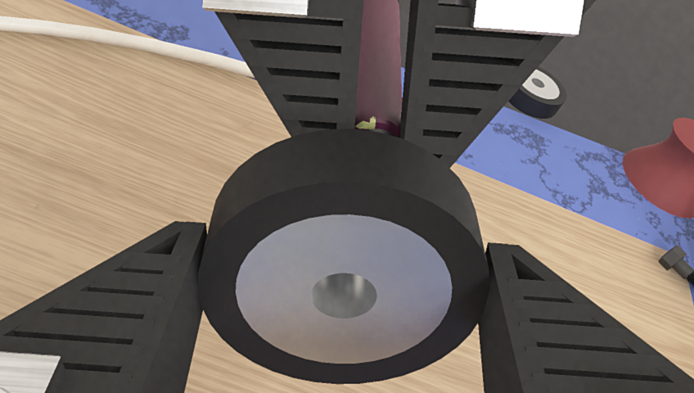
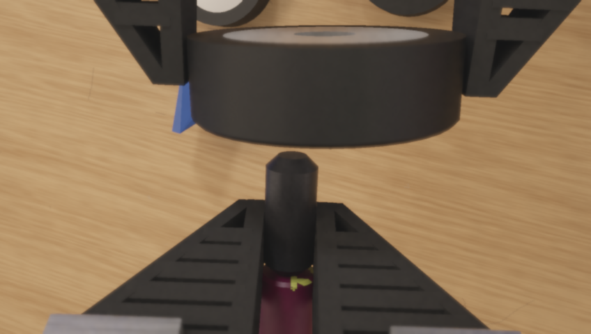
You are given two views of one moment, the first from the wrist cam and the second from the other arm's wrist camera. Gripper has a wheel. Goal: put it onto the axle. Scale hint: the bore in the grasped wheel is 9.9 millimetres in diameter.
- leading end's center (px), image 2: (324, 115)
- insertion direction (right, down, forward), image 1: [0.05, -0.63, 0.78]
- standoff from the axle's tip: 7.3 mm
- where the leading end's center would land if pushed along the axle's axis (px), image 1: (346, 208)
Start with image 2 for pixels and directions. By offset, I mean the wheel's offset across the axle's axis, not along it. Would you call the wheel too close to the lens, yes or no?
Yes
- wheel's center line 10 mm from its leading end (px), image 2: (324, 54)
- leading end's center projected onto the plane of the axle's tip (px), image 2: (322, 157)
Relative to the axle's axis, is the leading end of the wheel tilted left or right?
right
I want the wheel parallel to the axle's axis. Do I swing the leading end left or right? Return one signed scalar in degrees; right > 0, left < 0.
-3
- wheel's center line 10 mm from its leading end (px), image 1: (343, 280)
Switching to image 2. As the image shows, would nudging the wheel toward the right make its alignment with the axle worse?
Yes
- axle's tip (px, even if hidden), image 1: (374, 213)
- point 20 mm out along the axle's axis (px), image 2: (297, 35)
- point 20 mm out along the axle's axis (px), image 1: (372, 299)
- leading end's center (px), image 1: (344, 236)
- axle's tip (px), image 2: (292, 155)
